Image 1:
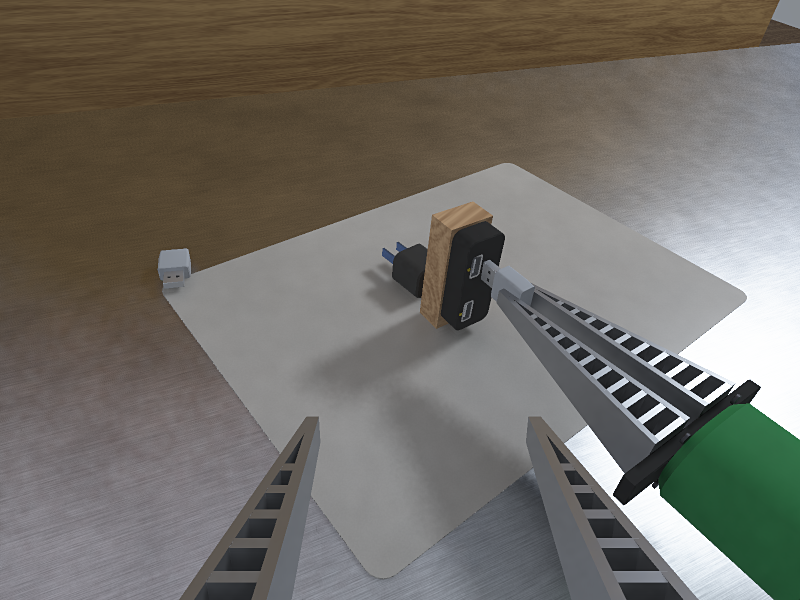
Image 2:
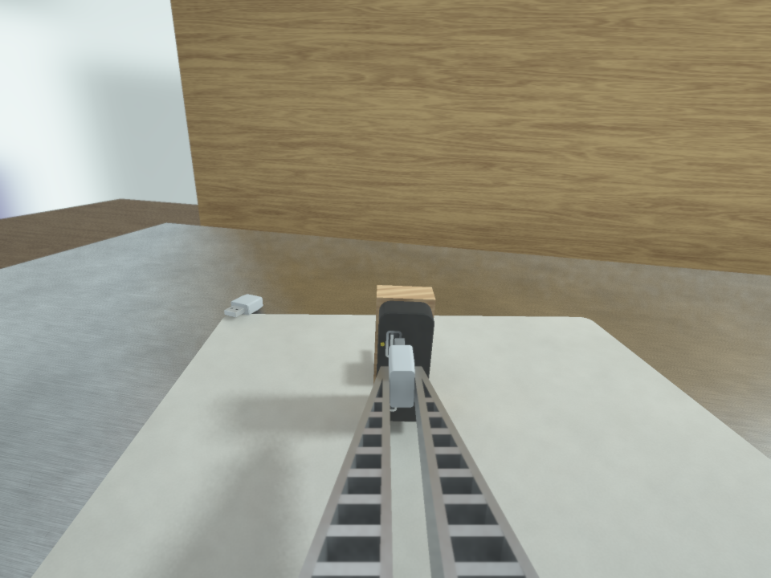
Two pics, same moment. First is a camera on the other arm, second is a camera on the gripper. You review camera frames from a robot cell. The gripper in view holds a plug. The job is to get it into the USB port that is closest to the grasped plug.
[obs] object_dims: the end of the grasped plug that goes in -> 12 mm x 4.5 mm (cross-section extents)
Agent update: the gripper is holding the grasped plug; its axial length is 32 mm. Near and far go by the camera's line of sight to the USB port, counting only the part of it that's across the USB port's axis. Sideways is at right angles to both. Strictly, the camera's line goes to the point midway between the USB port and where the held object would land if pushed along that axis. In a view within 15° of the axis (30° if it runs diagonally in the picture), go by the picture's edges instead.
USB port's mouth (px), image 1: (476, 266)
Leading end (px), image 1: (484, 269)
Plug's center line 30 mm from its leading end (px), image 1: (523, 300)
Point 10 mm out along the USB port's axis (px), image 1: (488, 276)
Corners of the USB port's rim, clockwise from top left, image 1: (474, 258), (481, 256), (477, 274), (470, 277)
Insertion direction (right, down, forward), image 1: [-0.57, -0.57, 0.60]
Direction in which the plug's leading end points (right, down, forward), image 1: [-0.57, -0.57, 0.60]
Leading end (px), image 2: (399, 349)
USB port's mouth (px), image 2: (393, 344)
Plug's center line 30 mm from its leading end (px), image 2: (401, 386)
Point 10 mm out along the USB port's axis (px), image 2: (393, 355)
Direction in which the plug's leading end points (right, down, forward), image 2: [0.00, -0.37, 0.93]
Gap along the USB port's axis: 4.2 mm
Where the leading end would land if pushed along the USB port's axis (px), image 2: (399, 344)
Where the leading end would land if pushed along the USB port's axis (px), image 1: (479, 265)
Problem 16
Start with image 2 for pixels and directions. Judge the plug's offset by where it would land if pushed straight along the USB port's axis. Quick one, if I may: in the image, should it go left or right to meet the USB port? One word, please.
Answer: left
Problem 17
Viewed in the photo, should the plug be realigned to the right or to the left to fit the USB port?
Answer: Left
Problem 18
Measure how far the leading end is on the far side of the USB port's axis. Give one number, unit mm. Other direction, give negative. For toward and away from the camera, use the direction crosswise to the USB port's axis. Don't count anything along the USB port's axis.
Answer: 0.3
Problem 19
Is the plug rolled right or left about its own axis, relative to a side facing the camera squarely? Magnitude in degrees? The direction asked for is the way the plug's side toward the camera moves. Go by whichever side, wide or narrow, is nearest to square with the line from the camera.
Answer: Right, 4.1°
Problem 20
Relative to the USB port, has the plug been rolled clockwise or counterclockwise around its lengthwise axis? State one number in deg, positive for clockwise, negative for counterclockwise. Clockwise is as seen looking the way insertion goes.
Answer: -2.5
